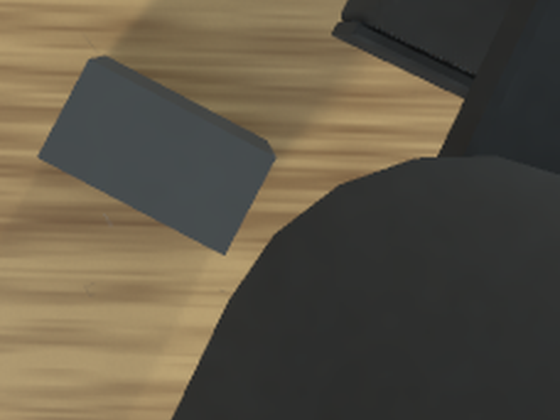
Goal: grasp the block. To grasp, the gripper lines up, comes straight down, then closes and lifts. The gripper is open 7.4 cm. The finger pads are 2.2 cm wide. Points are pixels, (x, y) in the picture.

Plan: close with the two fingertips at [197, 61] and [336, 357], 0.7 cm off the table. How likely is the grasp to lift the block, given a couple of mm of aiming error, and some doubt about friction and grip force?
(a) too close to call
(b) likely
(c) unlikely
c
